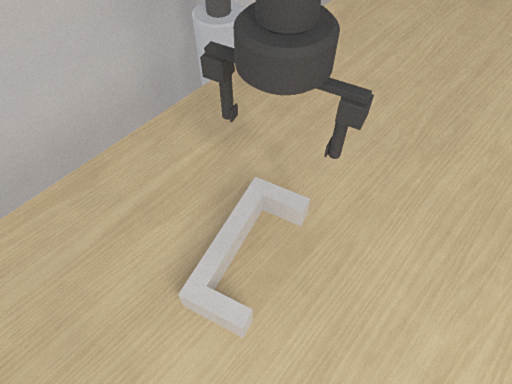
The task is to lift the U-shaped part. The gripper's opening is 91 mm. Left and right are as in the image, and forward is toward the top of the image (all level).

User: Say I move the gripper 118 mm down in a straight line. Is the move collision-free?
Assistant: No.
